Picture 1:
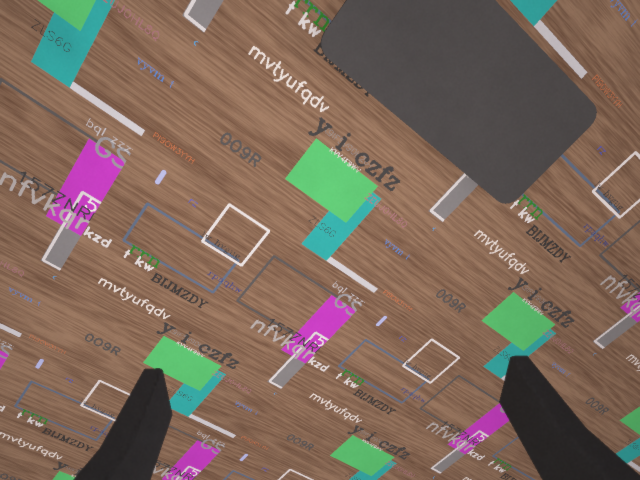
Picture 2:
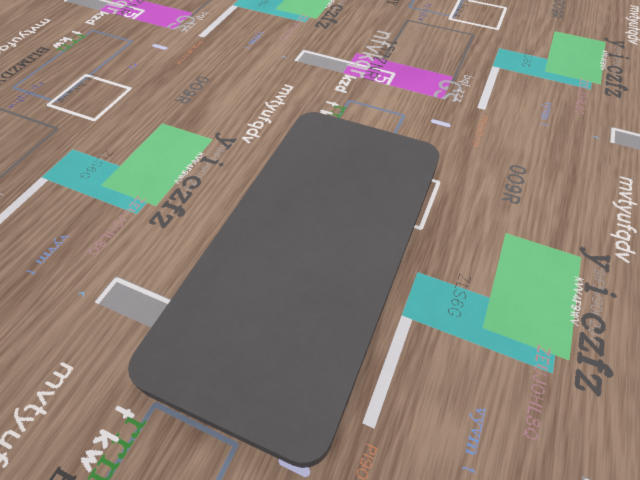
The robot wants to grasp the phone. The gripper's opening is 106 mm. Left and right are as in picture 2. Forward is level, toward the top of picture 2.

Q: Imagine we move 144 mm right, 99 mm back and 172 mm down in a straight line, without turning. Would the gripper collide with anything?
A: Yes.
